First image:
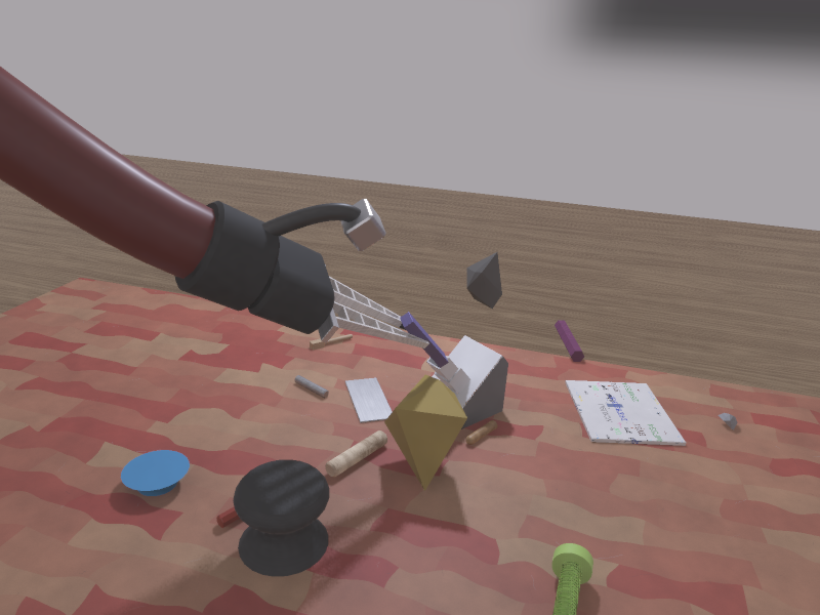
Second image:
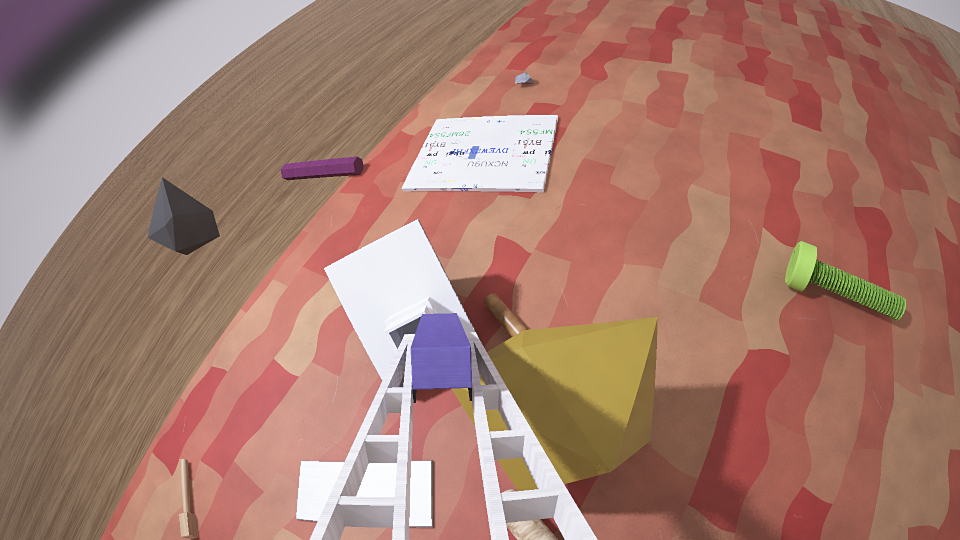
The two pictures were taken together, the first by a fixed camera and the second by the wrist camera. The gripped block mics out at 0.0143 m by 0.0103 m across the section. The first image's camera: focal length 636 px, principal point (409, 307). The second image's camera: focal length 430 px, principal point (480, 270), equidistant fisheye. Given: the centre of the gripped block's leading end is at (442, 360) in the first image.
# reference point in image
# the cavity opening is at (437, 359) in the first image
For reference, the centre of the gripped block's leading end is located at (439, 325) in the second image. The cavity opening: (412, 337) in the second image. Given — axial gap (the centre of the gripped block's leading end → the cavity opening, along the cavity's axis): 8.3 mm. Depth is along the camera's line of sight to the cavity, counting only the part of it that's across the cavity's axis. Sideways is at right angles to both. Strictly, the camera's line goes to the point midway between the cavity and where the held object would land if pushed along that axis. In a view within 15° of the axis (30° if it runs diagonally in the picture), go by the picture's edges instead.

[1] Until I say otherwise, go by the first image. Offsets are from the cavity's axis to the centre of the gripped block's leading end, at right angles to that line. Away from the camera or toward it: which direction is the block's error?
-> Toward the camera.
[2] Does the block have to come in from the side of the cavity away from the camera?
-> No
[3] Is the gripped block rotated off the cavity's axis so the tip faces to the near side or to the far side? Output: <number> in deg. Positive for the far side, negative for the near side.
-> 0.0
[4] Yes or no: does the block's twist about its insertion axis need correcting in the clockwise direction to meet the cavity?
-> No
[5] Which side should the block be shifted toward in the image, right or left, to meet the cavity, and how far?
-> Left, 3.0 mm
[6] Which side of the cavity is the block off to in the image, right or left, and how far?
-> Right, 3.0 mm
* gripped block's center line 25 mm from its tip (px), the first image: (431, 347)
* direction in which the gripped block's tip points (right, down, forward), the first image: [0.47, 0.55, 0.69]
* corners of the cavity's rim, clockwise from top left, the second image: (388, 332), (422, 315), (436, 341), (402, 358)
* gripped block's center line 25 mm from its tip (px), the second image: (440, 335)
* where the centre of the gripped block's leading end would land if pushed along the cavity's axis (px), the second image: (439, 323)
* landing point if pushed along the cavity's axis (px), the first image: (445, 364)
